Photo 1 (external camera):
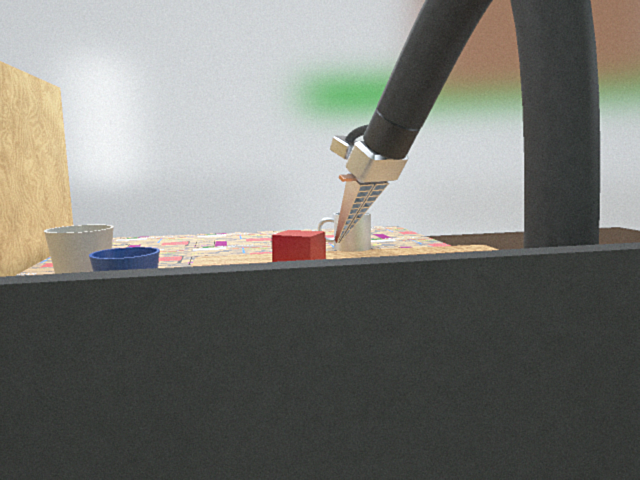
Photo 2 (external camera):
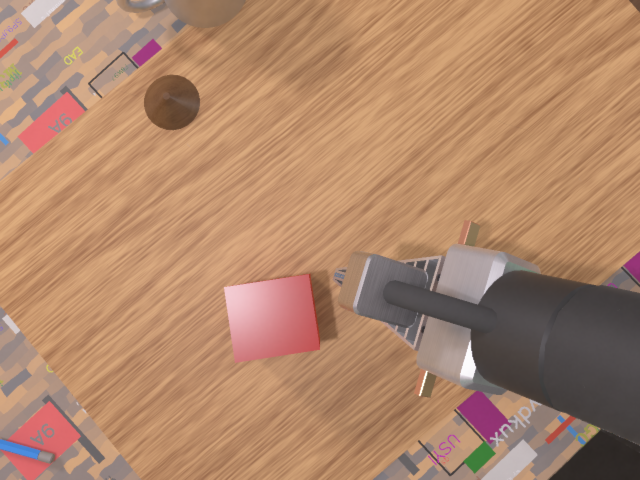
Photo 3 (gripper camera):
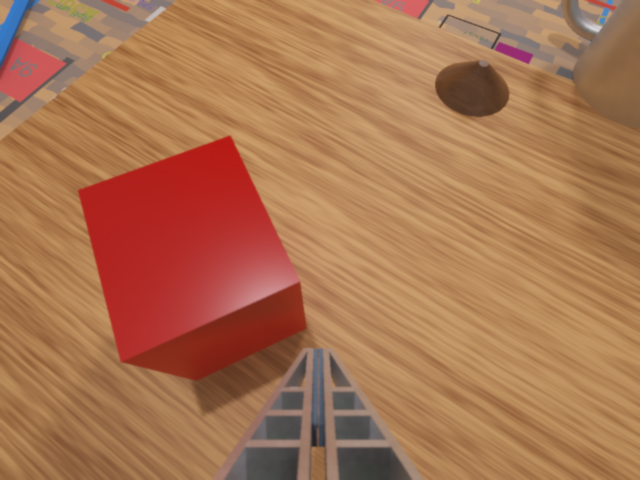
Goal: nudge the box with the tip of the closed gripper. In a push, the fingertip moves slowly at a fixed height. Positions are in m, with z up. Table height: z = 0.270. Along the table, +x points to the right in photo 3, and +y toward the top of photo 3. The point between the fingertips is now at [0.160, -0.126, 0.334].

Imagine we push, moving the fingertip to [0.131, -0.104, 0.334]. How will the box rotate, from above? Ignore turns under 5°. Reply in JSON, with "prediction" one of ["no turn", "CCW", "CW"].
{"prediction": "no turn"}
